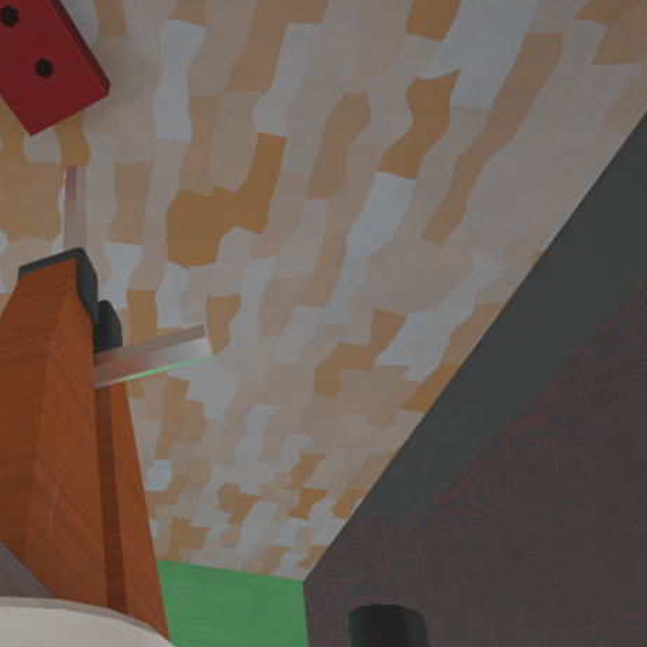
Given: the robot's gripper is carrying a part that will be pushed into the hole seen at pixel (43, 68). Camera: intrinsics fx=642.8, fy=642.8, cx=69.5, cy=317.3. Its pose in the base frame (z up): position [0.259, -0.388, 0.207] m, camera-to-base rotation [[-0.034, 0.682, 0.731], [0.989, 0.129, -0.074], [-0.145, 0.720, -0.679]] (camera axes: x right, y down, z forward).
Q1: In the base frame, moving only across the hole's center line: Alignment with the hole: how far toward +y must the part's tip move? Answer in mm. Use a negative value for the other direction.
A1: -16.7
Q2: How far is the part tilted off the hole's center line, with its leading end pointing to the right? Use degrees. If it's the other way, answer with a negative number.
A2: -6
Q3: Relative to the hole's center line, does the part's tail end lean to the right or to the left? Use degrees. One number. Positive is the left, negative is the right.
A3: -6
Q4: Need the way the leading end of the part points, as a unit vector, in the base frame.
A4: [0.07, -0.13, -0.99]
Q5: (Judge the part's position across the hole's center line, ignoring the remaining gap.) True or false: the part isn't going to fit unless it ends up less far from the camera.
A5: True
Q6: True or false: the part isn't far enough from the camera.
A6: False
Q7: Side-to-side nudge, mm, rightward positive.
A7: -18.2 mm
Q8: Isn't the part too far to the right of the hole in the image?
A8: Yes
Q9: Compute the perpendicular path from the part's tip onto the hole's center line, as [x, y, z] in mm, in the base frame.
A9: [-8.4, -16.7, 0.0]
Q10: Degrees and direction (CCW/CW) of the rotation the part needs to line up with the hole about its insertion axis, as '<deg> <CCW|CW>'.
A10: 11 CCW
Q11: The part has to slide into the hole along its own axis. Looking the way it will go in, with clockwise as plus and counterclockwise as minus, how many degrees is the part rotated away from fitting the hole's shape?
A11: +11°
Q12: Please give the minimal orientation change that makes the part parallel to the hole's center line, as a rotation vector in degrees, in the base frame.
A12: [7, 4, 0]
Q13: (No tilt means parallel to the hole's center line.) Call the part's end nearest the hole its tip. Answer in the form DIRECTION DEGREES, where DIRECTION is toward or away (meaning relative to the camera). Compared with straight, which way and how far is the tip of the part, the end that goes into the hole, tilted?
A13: away 6
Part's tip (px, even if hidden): (74, 173)
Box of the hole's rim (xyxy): [34, 58, 53, 78]
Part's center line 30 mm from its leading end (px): (74, 234)
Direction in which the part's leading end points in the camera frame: [0.01, -0.68, 0.73]
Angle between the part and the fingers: 0°
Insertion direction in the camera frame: [0.15, -0.72, 0.68]
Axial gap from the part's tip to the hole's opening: 43.8 mm
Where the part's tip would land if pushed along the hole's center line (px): (93, 98)
